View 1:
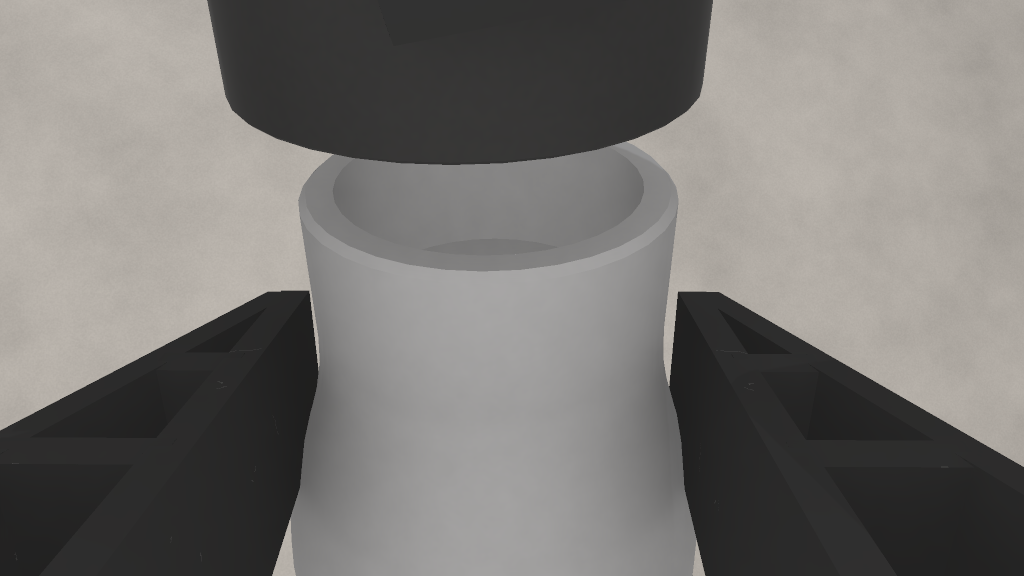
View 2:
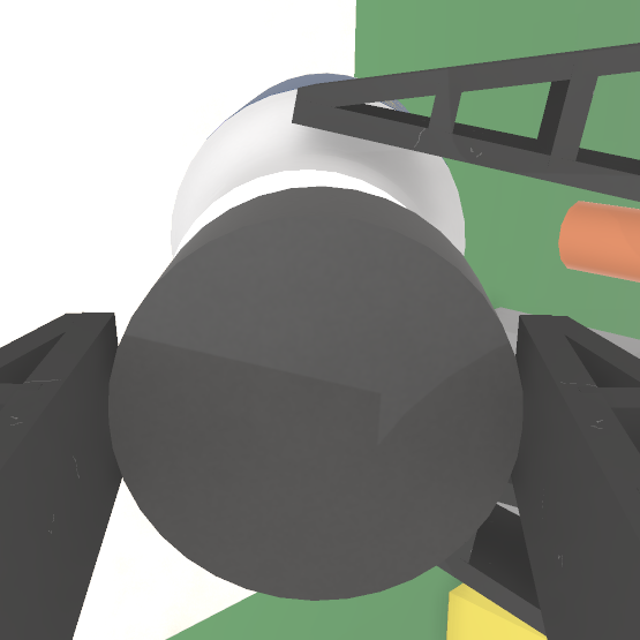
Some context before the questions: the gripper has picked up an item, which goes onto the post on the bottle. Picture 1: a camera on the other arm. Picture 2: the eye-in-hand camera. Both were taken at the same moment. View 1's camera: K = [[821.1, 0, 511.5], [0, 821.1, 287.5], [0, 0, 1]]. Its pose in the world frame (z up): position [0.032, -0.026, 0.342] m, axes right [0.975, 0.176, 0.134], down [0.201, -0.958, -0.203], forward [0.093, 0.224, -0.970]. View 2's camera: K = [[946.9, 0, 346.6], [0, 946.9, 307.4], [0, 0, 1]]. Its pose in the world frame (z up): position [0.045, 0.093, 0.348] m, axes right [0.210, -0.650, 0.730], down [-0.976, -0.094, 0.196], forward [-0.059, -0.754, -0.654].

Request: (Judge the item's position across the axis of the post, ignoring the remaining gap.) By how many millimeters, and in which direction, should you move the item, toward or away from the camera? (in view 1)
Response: 2 mm away from the camera
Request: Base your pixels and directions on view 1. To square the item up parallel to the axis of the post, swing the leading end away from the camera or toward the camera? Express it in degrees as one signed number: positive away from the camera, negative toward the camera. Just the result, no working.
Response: 0
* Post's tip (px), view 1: (489, 179)
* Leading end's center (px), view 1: (466, 73)
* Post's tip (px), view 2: (308, 315)
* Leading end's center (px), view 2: (320, 361)
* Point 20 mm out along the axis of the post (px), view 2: (301, 368)
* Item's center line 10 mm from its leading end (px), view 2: (317, 392)
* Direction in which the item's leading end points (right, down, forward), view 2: [0.00, -0.28, 0.96]
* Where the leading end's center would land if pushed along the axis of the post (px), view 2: (322, 331)
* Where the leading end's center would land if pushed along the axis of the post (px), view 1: (470, 189)
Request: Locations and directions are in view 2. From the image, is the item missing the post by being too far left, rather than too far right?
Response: No
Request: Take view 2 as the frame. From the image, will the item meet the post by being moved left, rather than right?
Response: Yes
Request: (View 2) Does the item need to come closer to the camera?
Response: Yes.
